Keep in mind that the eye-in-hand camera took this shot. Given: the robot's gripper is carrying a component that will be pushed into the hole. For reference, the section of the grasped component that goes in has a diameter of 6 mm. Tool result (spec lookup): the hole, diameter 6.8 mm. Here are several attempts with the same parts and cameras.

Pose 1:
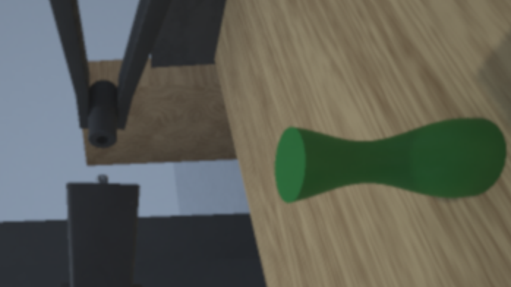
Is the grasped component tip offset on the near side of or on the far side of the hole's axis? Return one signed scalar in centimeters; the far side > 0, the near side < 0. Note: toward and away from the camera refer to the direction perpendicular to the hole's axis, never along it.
0.0
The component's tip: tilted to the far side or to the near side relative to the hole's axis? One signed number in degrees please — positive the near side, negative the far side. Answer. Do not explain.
0

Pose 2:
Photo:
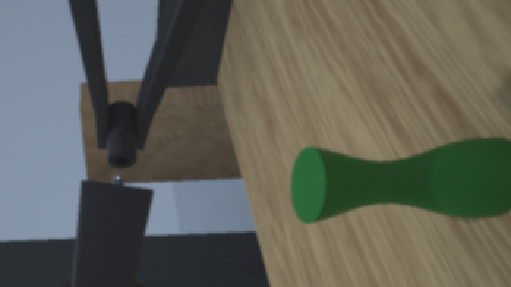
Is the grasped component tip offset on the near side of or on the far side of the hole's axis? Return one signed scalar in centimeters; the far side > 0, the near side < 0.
0.0
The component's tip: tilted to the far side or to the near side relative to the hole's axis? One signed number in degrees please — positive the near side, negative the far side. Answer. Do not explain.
1

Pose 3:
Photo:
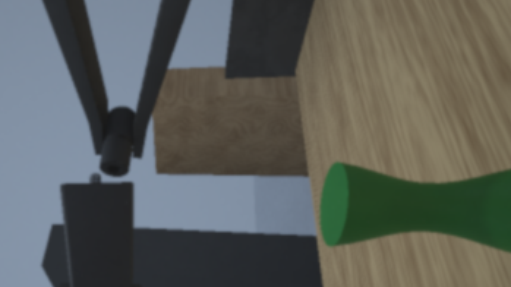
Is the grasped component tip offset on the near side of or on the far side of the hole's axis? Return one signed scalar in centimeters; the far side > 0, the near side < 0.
0.1
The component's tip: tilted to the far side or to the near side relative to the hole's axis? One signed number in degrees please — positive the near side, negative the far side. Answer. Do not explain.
0

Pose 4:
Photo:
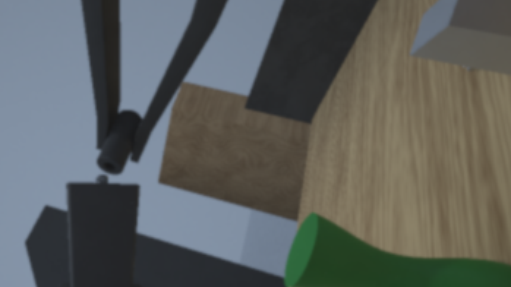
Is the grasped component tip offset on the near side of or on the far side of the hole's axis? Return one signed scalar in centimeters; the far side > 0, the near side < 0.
-0.8

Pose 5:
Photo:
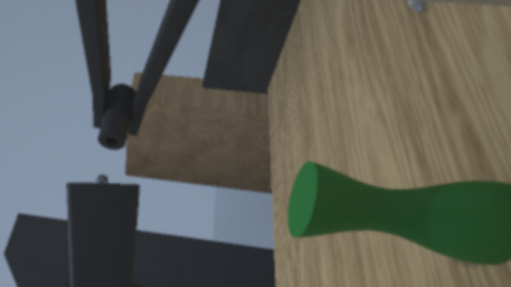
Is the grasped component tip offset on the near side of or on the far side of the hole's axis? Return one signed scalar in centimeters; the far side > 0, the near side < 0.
-0.3
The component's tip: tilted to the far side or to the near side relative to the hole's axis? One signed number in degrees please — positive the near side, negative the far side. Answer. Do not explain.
0

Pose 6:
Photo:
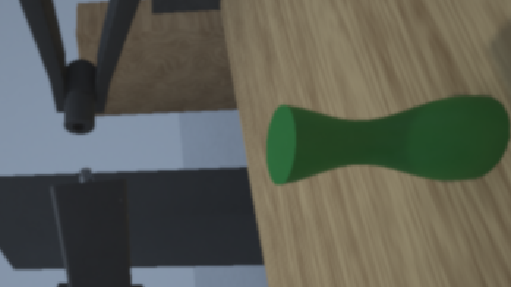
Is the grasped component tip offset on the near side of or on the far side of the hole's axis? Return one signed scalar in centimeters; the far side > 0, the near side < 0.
0.1
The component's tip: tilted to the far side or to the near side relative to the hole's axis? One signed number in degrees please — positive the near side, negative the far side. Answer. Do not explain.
1

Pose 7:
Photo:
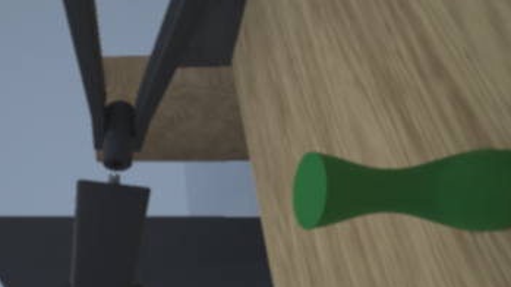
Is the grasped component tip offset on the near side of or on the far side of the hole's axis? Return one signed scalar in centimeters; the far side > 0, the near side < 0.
-0.1
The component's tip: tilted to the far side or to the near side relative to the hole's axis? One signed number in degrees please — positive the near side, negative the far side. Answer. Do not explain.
1

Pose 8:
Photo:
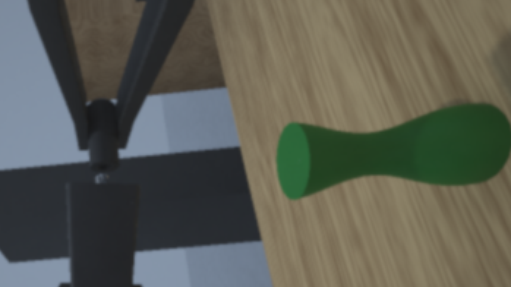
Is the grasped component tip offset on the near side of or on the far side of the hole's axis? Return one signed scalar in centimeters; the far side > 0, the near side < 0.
0.0
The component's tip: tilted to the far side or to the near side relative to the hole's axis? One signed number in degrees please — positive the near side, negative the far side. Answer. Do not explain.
-10
